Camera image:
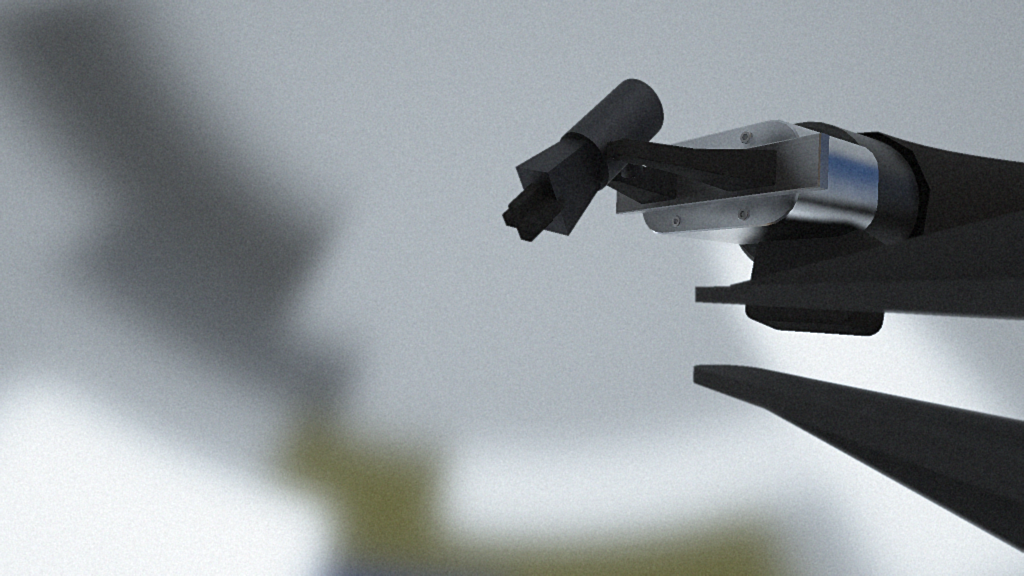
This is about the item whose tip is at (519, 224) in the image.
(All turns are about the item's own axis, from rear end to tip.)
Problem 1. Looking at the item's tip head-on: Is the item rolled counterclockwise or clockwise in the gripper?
Clockwise
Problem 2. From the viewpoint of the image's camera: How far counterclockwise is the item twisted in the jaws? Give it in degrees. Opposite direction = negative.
-20
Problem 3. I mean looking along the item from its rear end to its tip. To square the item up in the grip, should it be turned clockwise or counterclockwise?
Clockwise
